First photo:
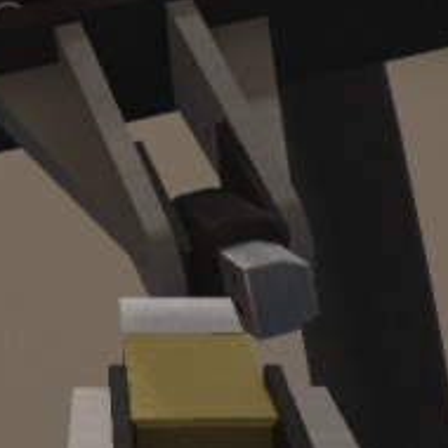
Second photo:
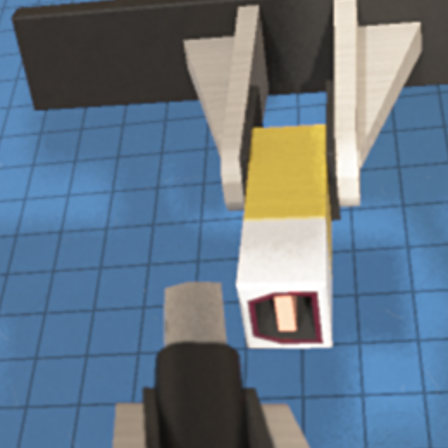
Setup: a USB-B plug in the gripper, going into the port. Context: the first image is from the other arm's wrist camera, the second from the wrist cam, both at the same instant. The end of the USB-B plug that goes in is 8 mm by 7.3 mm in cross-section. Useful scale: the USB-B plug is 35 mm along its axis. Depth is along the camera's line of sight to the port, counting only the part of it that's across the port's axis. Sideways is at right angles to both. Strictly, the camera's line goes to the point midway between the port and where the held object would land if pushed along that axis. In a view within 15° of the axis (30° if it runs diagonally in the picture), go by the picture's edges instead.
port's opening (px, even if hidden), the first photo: x=174, y=354
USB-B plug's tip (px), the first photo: x=283, y=297
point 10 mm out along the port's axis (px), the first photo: x=168, y=327
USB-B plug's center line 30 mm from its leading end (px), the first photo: x=213, y=245
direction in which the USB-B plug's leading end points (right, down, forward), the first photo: [0.18, 0.01, -0.98]
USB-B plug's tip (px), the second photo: x=191, y=301
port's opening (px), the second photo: x=285, y=318
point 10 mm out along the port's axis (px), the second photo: x=282, y=377
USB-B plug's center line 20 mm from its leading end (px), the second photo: x=199, y=429
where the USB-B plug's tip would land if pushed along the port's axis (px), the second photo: x=193, y=291
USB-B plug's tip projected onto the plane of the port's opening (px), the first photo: x=286, y=302
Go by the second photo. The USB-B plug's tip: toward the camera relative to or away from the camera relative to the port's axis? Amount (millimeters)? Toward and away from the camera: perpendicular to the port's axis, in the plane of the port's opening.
toward, 3.2 mm
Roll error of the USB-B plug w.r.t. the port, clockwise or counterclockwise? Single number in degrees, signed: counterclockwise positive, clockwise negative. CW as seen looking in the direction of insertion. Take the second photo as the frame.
-12.0
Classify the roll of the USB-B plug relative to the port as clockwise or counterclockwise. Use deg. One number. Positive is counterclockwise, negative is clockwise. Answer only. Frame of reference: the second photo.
-12.0
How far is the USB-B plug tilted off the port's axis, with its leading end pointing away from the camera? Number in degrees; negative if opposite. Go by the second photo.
-0.4
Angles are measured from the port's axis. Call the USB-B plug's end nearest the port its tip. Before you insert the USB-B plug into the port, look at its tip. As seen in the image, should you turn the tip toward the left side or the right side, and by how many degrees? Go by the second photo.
The right side, 9.1 degrees
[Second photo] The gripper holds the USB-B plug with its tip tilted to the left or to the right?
The tip is tilted to the left.
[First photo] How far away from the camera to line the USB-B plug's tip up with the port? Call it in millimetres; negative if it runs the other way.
1.0
